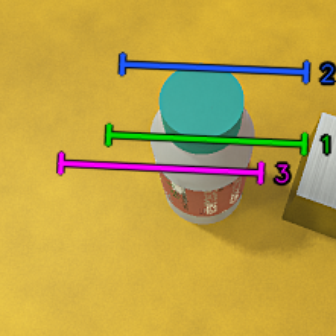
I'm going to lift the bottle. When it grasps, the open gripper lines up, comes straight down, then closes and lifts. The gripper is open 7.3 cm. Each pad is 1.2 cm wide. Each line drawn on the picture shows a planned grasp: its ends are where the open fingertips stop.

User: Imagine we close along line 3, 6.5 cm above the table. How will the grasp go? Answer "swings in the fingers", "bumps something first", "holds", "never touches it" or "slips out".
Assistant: slips out
